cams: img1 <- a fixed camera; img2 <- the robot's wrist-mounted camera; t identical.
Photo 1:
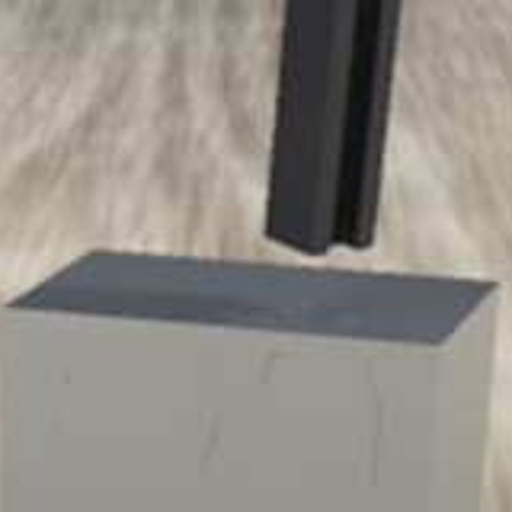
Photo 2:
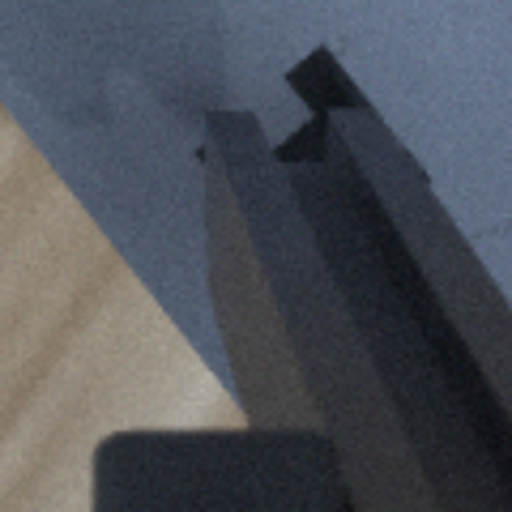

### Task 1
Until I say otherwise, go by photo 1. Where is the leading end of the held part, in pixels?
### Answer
(317, 244)
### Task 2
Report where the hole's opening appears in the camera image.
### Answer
(324, 312)
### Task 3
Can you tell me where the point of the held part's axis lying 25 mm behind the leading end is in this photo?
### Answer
(341, 14)
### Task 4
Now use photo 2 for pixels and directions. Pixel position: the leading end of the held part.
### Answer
(291, 197)
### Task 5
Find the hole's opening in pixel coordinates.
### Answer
(312, 166)
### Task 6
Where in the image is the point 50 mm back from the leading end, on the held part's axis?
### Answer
(426, 487)
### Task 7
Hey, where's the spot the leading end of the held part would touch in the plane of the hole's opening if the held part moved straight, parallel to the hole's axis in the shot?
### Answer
(277, 177)
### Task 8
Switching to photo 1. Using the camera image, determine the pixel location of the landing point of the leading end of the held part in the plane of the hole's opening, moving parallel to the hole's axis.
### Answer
(313, 315)
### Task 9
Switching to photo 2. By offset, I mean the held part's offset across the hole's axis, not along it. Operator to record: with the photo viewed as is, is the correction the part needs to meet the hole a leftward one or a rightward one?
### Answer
Rightward
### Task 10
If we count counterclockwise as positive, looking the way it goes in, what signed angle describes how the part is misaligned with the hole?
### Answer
-38°
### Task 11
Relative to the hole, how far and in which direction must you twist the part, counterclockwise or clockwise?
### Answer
Twist it 38° counterclockwise.
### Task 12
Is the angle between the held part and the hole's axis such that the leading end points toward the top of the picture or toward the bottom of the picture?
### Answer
Up
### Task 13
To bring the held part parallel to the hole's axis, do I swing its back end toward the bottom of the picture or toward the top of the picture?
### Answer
Up
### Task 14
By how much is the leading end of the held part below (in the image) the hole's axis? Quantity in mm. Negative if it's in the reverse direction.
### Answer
0.6
